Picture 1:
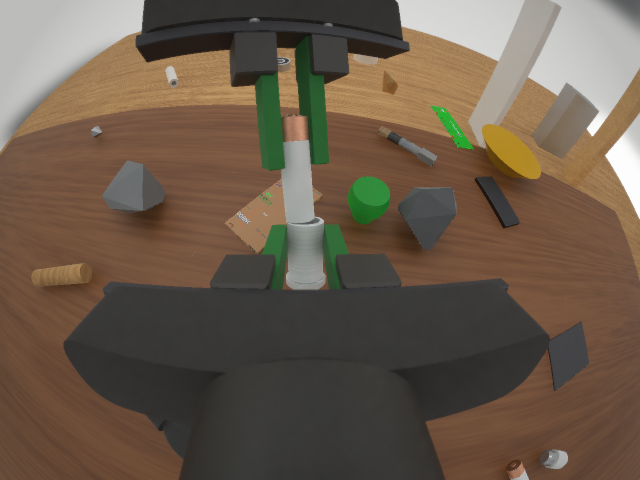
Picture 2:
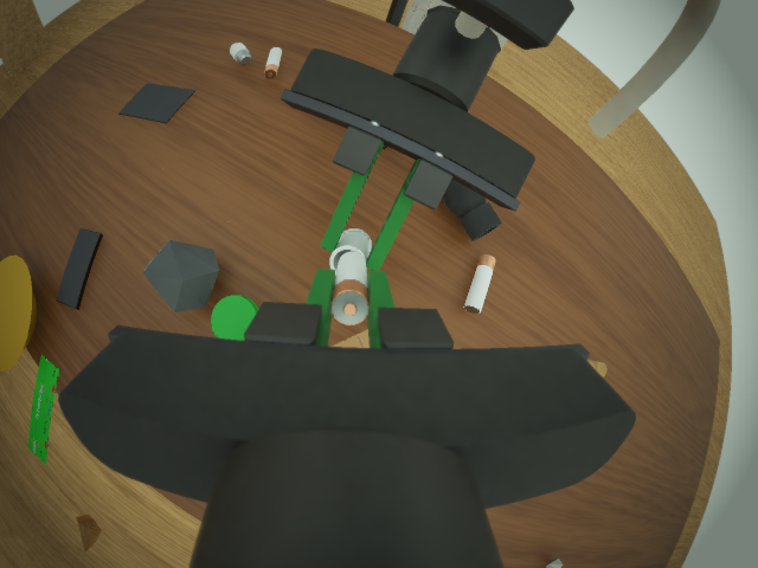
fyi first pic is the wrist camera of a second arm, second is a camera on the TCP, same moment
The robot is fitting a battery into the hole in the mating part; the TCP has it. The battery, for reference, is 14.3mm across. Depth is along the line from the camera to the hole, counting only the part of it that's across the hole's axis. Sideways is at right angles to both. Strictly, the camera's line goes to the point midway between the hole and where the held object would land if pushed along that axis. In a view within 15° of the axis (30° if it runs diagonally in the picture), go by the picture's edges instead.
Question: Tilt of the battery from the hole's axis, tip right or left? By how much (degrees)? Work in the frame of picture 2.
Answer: 5° left
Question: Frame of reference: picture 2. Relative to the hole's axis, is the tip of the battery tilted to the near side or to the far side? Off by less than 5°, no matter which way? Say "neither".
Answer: neither
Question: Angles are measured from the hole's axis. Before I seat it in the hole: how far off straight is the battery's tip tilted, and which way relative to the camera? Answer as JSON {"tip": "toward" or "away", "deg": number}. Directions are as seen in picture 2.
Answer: {"tip": "away", "deg": 3}
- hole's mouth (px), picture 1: x=305, y=220
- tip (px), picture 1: x=300, y=219
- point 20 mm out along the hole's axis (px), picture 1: x=305, y=180
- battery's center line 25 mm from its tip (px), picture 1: x=295, y=169
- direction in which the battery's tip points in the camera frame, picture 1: [0.06, 0.92, 0.39]
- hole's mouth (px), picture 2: x=347, y=263
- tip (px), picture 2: x=352, y=264
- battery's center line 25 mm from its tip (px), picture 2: x=351, y=282
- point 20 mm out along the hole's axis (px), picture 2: x=342, y=277
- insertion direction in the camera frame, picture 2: [0.03, -0.39, 0.92]
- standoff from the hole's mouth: 0.8 mm
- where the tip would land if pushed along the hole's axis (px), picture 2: x=352, y=264
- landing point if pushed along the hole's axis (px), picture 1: x=300, y=220
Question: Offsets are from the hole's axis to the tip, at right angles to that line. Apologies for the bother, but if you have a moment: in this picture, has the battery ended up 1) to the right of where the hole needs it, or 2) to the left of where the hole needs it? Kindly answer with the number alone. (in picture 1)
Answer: 2
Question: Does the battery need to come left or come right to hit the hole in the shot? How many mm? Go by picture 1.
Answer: Right, 2.5 mm
